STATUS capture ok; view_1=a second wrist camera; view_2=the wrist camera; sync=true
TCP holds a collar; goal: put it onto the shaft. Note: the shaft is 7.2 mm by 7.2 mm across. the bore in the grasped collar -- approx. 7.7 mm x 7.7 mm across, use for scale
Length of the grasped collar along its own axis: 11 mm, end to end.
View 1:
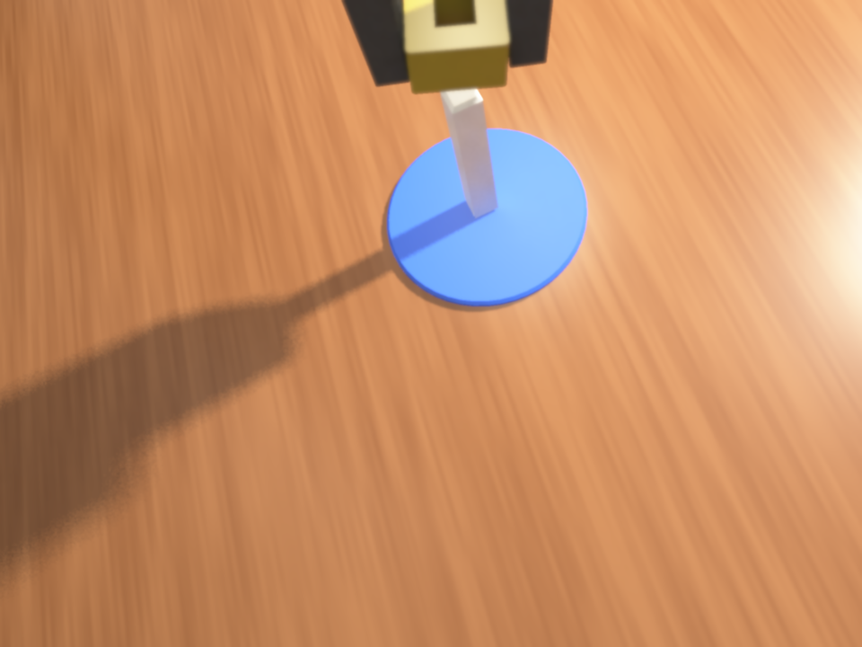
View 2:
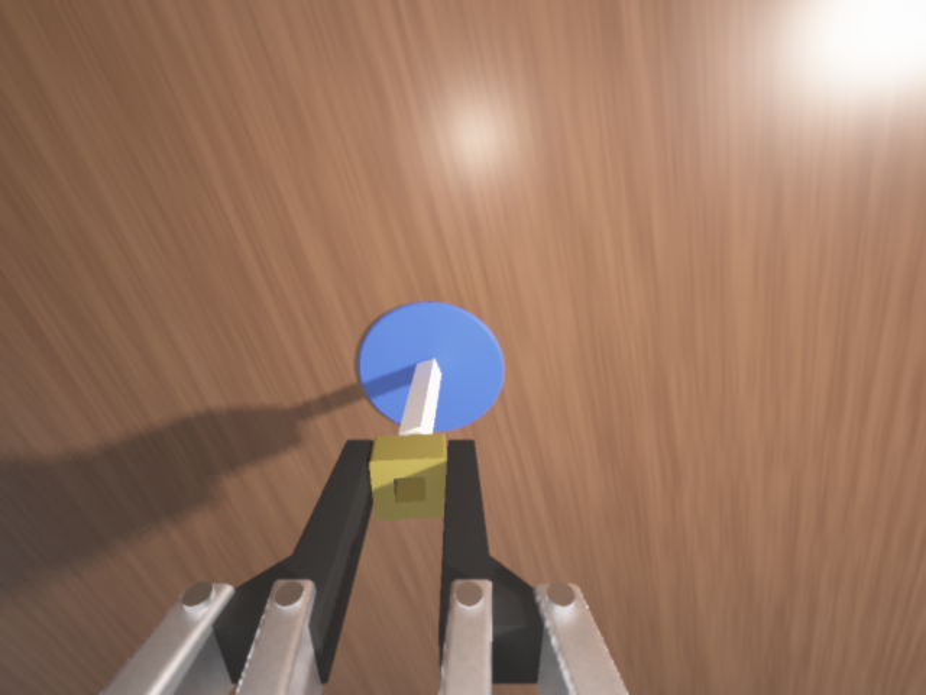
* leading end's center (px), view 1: (456, 55)
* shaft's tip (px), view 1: (460, 92)
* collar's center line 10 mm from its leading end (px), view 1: (454, 13)
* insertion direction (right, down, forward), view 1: [0.17, 0.35, 0.92]
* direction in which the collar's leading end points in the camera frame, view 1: [0.07, 0.38, 0.92]
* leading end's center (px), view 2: (411, 462)
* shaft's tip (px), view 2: (414, 441)
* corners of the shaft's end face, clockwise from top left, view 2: (402, 436), (418, 432), (425, 446), (409, 450)
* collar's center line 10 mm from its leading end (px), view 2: (410, 487)
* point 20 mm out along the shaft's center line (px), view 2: (403, 489)
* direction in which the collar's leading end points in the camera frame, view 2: [-0.07, -0.40, 0.92]
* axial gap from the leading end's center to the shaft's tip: 10 mm
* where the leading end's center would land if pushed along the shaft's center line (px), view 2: (415, 440)
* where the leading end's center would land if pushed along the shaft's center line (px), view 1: (463, 90)
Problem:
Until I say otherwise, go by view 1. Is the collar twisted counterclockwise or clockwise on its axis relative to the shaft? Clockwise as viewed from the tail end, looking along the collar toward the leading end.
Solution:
clockwise
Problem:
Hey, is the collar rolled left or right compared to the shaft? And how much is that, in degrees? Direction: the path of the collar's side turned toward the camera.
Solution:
20° left
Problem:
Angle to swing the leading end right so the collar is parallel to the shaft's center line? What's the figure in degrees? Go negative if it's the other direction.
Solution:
6
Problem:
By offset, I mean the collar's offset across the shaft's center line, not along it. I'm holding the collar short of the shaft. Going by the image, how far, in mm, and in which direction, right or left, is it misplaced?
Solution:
1 mm, right
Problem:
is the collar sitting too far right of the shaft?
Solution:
yes
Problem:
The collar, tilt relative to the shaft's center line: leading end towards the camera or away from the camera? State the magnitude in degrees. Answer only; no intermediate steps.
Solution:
1° towards
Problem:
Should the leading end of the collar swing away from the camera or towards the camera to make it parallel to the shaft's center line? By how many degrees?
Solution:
1° away
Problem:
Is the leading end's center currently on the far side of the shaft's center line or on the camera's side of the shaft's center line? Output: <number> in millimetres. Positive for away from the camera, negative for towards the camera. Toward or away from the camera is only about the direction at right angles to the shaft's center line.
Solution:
0
